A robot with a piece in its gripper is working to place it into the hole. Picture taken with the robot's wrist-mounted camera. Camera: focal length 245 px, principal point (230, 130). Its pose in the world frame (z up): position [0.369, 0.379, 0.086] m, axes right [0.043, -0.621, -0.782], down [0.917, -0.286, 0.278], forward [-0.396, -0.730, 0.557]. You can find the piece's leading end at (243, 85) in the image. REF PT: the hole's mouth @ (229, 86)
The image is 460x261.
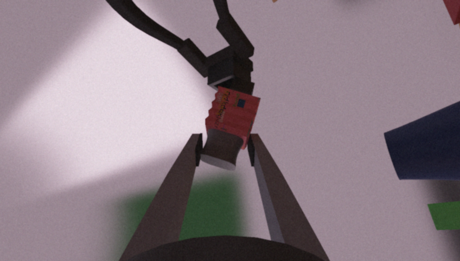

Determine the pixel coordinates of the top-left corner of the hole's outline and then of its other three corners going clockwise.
(214, 85), (231, 78), (244, 87), (227, 94)

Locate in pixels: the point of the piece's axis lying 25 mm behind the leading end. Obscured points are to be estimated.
(233, 114)

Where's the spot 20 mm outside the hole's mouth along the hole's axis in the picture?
(229, 110)

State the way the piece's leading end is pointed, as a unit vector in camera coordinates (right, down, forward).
[0.30, -0.88, 0.38]

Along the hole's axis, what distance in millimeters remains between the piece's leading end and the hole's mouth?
2.6 mm

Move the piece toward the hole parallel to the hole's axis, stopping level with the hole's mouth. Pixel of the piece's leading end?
(243, 82)

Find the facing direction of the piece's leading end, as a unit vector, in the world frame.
[-0.94, -0.21, -0.27]

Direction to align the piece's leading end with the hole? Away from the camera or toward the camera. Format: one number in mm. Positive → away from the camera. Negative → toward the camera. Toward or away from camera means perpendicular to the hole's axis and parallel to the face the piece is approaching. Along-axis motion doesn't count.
+5.4

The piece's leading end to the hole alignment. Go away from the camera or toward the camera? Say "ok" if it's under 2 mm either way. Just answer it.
away

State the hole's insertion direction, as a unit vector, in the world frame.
[-1.00, 0.00, -0.05]

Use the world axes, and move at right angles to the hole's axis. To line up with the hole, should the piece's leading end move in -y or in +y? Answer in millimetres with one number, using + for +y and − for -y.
+2.1

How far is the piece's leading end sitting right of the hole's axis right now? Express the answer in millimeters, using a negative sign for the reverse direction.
+10.8

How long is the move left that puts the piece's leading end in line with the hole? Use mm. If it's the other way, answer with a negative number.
+10.8
